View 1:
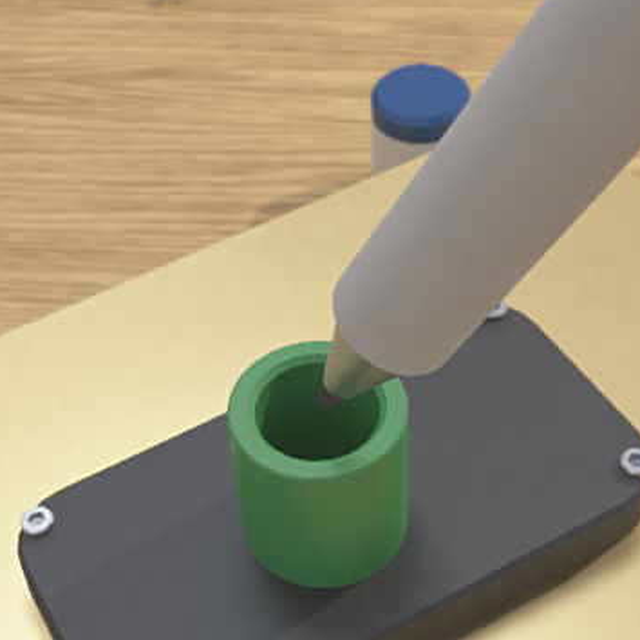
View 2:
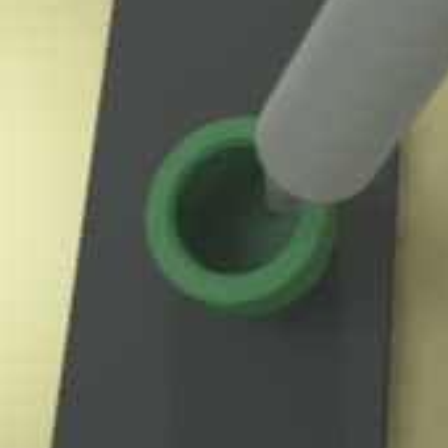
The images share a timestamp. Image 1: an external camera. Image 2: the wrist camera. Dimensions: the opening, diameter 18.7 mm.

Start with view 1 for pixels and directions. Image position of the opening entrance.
(316, 406)
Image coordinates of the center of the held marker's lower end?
(324, 402)
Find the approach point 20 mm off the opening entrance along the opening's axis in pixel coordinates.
(310, 314)
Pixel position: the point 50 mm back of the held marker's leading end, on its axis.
(496, 192)
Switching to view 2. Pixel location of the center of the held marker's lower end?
(271, 213)
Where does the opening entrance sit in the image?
(237, 208)
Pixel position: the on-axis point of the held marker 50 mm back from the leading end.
(386, 38)
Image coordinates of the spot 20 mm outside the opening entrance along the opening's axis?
(221, 190)
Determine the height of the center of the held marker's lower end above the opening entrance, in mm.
8.3 mm
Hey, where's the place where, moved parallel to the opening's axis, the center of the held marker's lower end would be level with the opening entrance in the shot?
(276, 220)
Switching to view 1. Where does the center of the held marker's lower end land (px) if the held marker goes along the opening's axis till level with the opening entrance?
(326, 438)
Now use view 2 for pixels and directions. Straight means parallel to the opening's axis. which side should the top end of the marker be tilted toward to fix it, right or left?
left
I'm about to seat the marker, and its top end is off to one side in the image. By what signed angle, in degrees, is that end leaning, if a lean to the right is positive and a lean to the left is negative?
19°
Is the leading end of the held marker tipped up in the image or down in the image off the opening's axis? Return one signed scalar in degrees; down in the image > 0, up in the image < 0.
18
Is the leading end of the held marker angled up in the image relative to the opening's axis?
no
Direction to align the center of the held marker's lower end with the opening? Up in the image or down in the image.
up
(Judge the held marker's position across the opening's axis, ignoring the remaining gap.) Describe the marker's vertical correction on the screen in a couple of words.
Move it up
